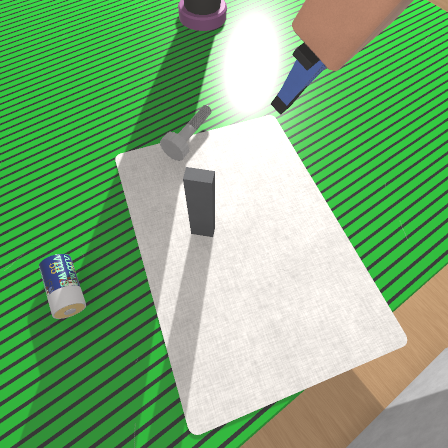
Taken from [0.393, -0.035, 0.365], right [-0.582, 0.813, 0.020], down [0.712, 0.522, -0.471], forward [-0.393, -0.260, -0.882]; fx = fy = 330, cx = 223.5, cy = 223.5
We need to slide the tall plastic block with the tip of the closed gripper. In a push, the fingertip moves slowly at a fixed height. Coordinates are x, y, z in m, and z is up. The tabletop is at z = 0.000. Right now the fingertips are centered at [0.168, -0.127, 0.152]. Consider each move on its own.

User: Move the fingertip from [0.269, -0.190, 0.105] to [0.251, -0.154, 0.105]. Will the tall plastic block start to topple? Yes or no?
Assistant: Yes

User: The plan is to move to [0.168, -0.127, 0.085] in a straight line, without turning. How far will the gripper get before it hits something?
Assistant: All the way

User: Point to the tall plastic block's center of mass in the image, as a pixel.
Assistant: [201, 206]
